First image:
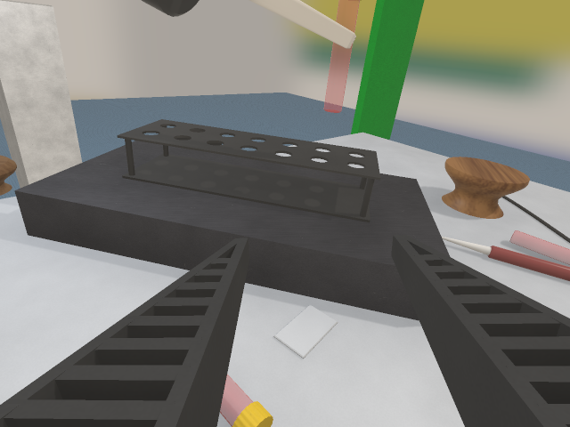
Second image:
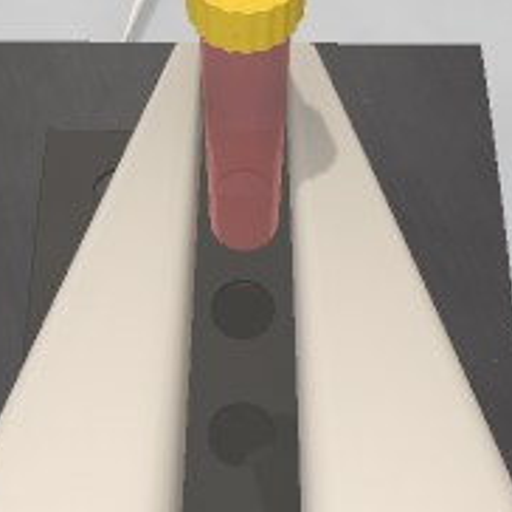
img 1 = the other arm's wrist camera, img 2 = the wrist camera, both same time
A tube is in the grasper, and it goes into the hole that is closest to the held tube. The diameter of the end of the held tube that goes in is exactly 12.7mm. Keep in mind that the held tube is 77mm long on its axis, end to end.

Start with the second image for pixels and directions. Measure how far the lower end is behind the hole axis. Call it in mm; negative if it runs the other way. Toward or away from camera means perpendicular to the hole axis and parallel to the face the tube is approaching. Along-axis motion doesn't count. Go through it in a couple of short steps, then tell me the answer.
The second image: lower end at (244, 221), hole at (242, 309)
The first image: lower end at (332, 111), hole at (319, 159)
Let g be the gap along the axis, d the offset away from the second image's camera, and s the offset to the right in the second image
s ≈ 0.1 mm
In the second image it looks 16.6 mm out along the axis: 0.35 g + 0.94 d = 16.6
In the first image it looks 34.8 mm out along the axis: 0.95 g - 0.02 d - 0.3 s = 34.8
Solving: g = 36.7 mm, d = 4.0 mm
Answer: 4.0
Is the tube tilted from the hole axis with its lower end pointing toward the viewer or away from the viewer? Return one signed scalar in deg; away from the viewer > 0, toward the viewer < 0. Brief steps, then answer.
If it were straight, the tube would be seen about 25° from end-on
It's seen about 25° from end-on
Its top leans 25 - 25 = 0°
Answer: 0
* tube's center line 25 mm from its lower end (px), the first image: (338, 73)
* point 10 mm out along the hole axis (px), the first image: (321, 146)
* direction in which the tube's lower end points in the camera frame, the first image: [-0.08, 0.89, 0.45]
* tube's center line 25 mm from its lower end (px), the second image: (244, 159)
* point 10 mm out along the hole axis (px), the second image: (243, 293)
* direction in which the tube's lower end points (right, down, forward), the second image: [0.01, 0.56, 0.83]
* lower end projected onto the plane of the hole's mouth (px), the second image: (243, 292)
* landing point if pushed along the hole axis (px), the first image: (324, 160)
